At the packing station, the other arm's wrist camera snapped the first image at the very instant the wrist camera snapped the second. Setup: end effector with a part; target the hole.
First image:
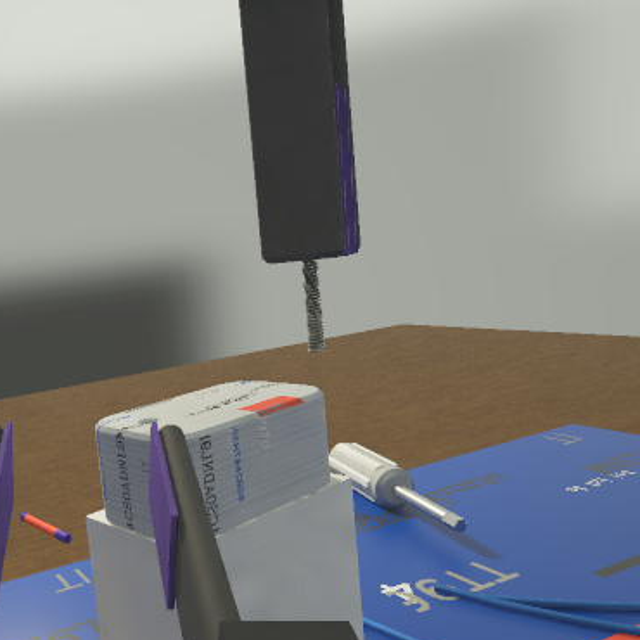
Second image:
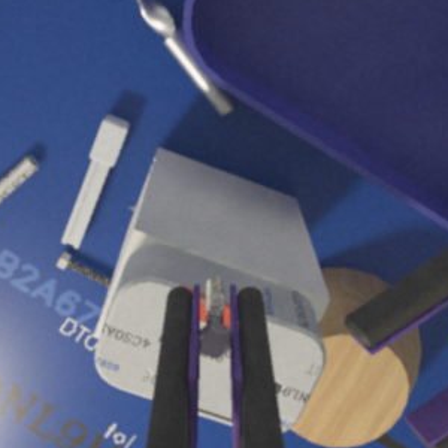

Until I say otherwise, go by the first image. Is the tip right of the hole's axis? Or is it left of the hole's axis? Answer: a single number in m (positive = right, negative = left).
0.041

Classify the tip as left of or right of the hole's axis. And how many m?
right, 0.041 m
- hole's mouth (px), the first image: [149, 420]
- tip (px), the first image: [316, 350]
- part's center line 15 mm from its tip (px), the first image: [311, 286]
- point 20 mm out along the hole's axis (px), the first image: [140, 340]
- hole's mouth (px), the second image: [274, 389]
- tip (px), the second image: [215, 284]
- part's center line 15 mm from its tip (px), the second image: [215, 312]
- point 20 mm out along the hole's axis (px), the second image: [280, 435]
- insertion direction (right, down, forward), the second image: [0.00, -0.32, 0.95]
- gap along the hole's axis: 0.013 m
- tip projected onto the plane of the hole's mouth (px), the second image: [215, 261]
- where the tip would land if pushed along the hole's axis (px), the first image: [321, 407]

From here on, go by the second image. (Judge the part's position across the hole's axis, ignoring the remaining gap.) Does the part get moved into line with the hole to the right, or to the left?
right

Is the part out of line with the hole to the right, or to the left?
left
